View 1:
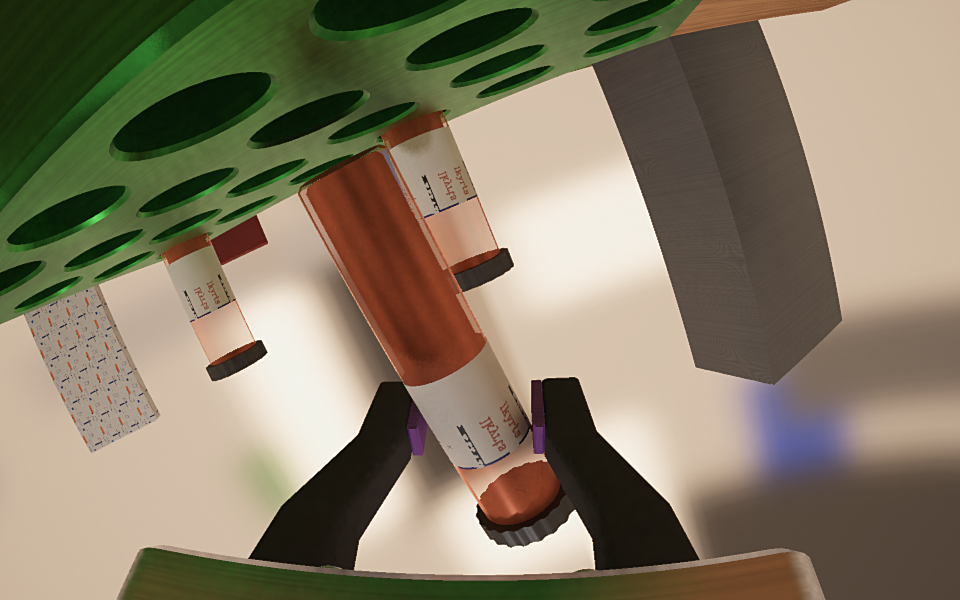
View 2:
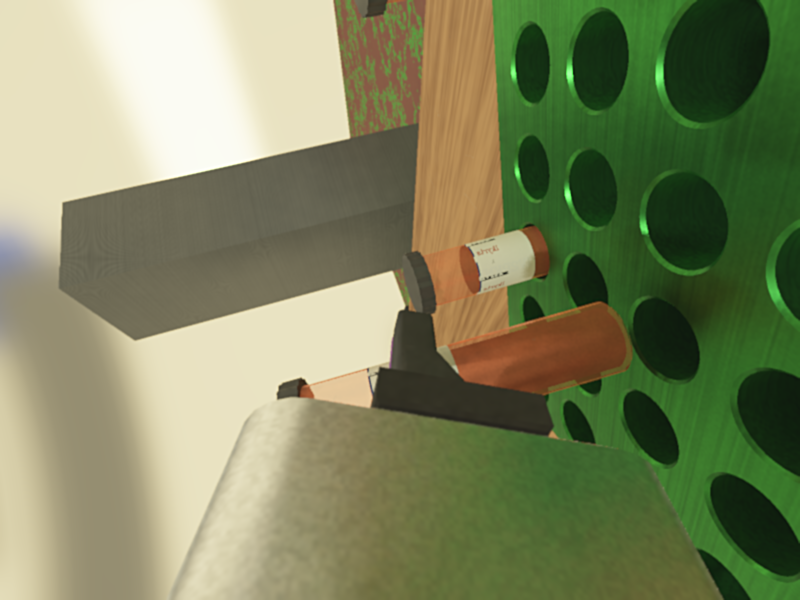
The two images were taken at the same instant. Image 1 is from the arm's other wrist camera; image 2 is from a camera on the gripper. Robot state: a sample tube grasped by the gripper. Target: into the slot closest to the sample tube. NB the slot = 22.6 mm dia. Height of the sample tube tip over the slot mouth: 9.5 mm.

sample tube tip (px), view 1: [340, 165]
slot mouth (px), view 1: [308, 120]
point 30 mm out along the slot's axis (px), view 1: [370, 269]
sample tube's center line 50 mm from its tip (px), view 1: [455, 379]
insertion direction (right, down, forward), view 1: [-0.37, -0.90, -0.20]
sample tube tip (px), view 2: [612, 335]
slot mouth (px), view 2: [660, 340]
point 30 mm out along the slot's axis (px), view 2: [558, 373]
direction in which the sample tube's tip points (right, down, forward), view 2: [0.96, -0.27, 0.04]
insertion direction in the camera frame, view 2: [0.95, -0.27, 0.14]
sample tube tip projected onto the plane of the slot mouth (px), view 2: [642, 326]
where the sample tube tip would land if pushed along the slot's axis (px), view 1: [322, 122]
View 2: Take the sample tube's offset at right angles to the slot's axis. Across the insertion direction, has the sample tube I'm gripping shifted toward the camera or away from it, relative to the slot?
It has shifted away from the camera.
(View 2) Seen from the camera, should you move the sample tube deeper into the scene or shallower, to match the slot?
Shallower
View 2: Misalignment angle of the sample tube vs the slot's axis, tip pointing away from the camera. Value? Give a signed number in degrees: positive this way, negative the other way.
-6
